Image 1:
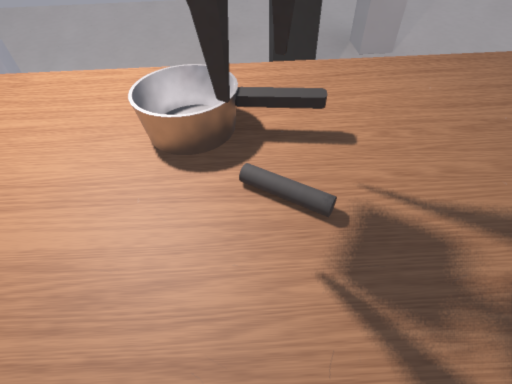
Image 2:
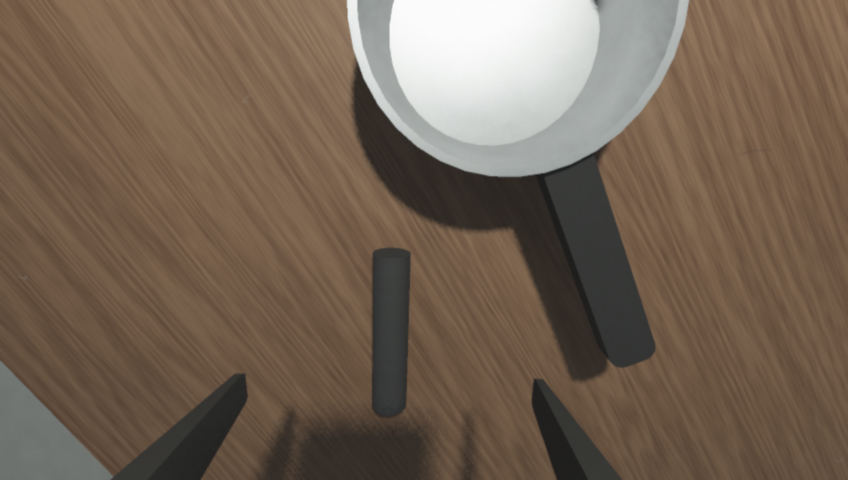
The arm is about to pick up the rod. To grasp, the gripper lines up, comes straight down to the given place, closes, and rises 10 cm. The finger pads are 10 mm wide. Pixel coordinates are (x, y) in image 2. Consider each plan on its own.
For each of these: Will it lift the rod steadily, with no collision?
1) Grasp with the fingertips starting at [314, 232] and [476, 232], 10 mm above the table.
No
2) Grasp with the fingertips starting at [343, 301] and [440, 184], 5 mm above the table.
No
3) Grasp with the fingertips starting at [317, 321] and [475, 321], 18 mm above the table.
No
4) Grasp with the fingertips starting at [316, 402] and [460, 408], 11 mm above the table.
Yes
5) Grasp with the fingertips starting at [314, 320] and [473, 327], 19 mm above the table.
No
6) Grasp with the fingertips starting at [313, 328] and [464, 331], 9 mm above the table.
Yes
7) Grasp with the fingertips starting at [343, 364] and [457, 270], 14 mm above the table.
No
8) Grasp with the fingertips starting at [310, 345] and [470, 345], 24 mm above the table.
No
